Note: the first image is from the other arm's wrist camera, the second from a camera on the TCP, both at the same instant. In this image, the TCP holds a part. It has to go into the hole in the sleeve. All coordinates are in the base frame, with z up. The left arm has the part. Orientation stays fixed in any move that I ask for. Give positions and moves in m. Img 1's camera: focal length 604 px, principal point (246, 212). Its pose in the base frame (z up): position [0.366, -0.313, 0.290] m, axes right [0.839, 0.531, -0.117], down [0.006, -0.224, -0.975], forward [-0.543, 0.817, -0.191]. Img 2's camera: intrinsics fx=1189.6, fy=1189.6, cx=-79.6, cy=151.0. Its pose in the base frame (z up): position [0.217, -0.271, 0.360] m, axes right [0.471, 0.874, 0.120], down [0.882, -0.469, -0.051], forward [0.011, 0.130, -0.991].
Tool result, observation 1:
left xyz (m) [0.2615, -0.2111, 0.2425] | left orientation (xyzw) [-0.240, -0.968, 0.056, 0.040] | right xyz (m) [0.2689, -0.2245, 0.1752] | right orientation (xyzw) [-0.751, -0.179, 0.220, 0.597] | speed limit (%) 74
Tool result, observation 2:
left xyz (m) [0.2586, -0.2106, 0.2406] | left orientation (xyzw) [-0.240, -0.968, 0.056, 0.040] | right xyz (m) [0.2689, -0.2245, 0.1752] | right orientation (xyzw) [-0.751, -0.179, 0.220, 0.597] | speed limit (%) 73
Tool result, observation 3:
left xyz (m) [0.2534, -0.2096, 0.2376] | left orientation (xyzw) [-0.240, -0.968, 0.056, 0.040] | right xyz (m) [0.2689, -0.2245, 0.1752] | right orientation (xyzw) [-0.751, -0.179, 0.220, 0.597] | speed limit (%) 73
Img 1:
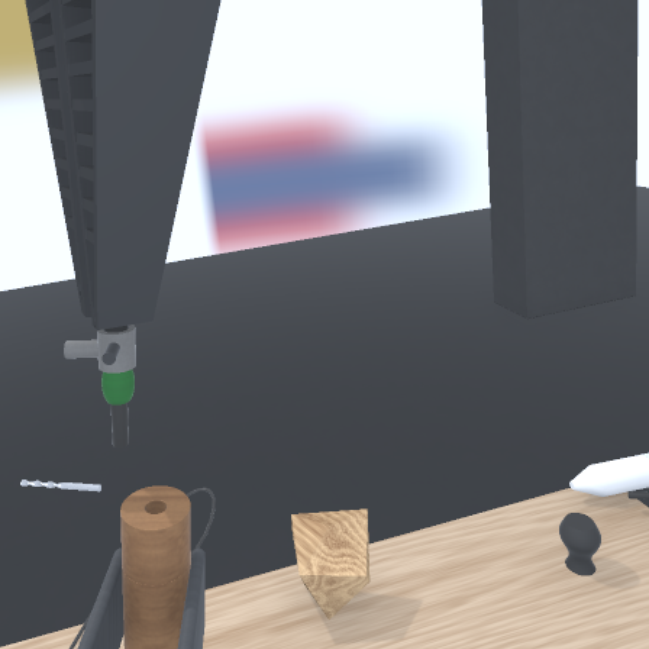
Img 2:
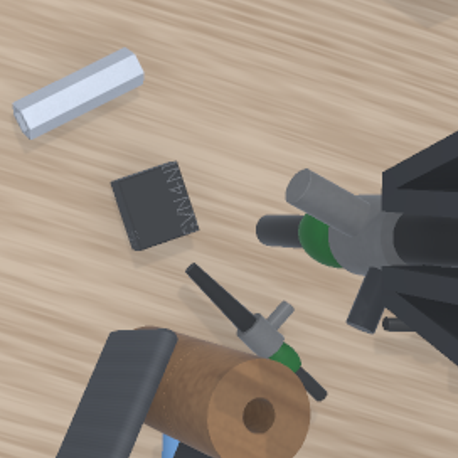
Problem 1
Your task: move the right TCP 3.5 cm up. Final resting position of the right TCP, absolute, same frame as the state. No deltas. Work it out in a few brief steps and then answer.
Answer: Now at [0.2689, -0.2245, 0.1752]
Move by [0.0000, 0.0000, 0.0350]
x: 0.2689 + 0.0000 = 0.2689
y: -0.2245 + 0.0000 = -0.2245
z: 0.1752 + 0.0350 = 0.2102
Final answer: [0.2689, -0.2245, 0.2102]
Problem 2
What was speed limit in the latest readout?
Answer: 73%
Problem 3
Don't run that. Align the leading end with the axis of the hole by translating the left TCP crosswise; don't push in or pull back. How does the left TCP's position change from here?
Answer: [0.0227, -0.0124, -0.0009]
